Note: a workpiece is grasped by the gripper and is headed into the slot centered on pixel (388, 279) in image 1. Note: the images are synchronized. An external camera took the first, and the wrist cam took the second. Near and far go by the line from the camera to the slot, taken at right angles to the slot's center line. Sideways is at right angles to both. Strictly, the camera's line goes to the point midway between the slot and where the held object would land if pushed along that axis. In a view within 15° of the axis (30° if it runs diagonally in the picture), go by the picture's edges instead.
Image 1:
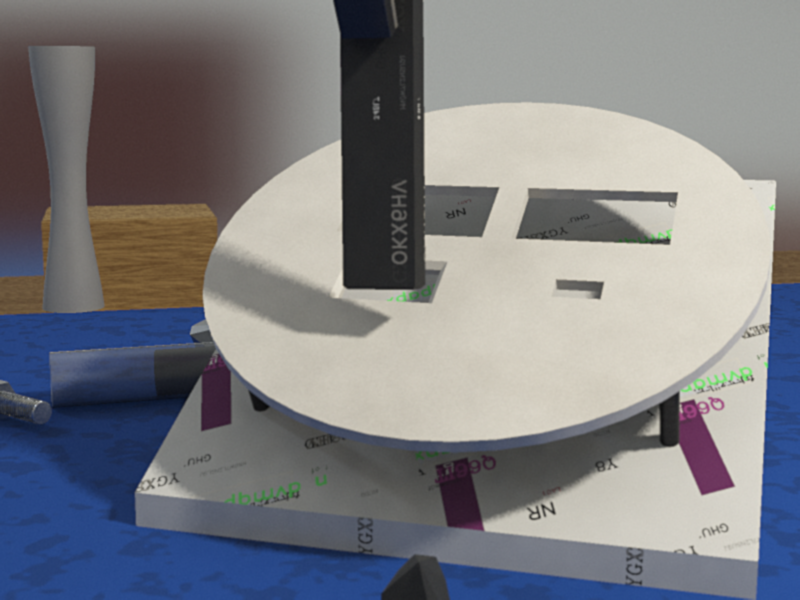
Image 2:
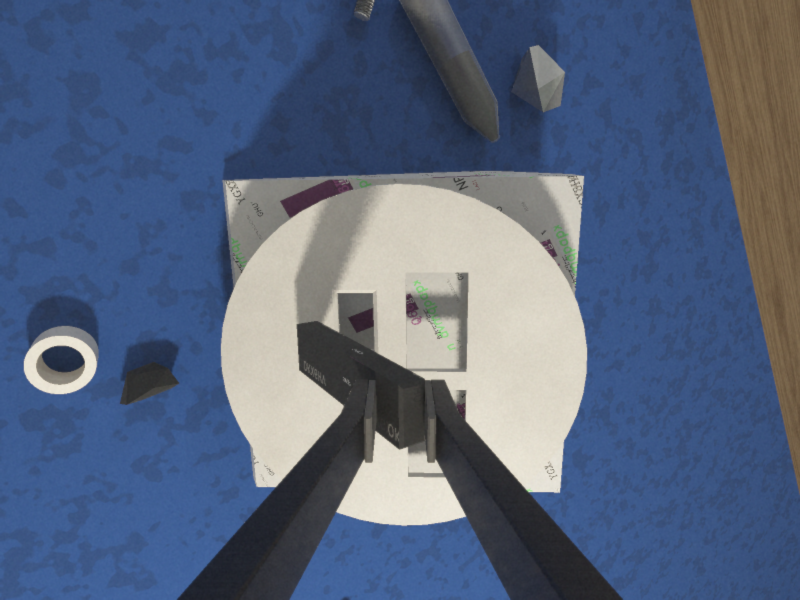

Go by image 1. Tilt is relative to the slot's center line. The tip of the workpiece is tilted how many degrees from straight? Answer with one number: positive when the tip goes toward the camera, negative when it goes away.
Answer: +33.6°
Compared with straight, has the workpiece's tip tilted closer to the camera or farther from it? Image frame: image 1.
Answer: Closer to the camera.
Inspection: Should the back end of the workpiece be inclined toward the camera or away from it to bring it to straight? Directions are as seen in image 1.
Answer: The back end should be inclined 33.6° toward the camera.
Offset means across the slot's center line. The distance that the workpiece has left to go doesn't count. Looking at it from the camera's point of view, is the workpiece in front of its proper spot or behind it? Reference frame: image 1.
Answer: front
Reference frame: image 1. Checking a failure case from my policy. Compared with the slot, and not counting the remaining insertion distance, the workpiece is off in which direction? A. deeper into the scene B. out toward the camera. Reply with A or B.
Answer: B
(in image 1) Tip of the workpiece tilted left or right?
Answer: Left
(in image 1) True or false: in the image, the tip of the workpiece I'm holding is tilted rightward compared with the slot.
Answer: False
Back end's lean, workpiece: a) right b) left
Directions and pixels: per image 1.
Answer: a
